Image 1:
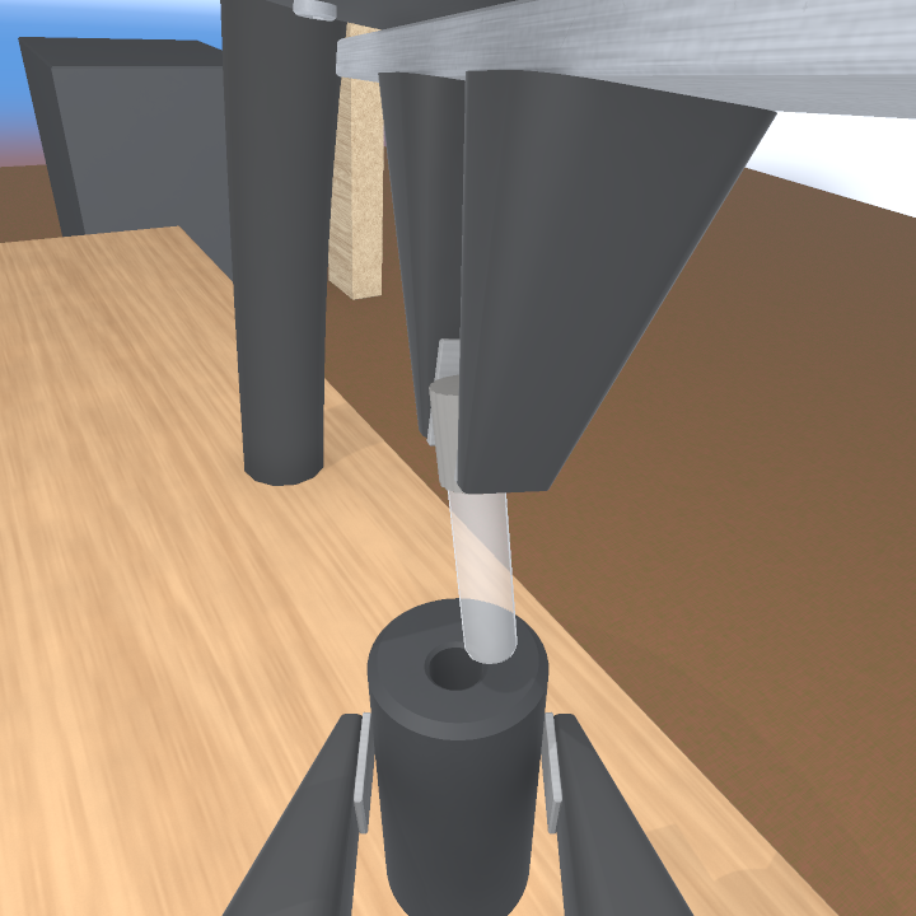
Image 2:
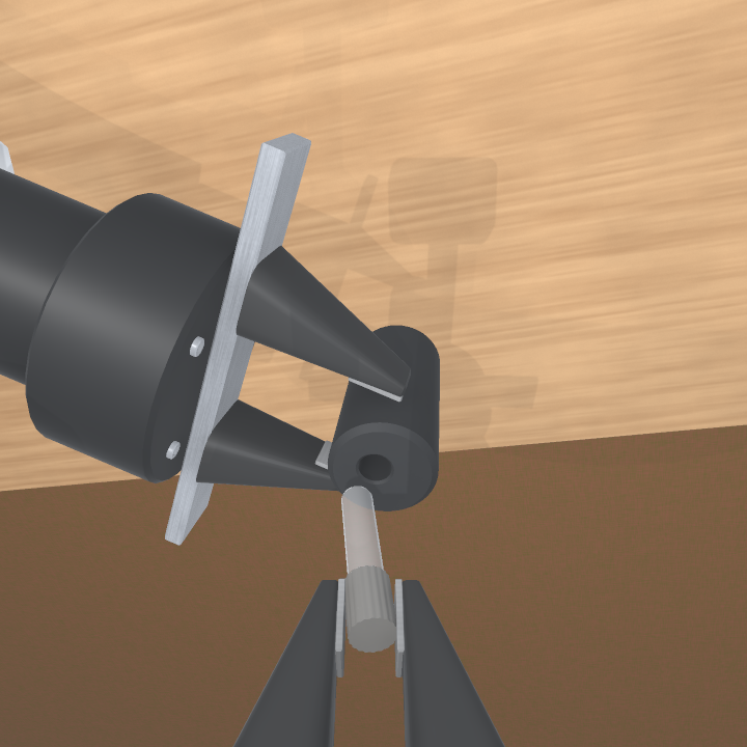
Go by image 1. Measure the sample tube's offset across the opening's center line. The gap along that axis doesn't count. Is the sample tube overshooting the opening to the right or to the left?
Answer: right
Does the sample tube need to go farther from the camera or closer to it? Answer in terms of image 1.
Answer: Farther from the camera, by 2 mm.
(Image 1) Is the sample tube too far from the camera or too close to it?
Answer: Too close to the camera, by 2 mm.
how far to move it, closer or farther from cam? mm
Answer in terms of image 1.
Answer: farther, 2 mm
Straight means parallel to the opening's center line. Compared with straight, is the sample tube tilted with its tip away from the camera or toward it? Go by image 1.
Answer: It's tilted with its tip toward the camera.
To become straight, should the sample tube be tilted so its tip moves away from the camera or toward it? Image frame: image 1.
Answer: It should be tilted so its tip moves away from the camera.
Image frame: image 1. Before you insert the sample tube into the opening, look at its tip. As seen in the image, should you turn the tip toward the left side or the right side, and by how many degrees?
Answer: The left side, 6 degrees
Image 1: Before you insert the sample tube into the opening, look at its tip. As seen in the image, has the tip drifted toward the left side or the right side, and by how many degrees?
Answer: The right side, 6 degrees
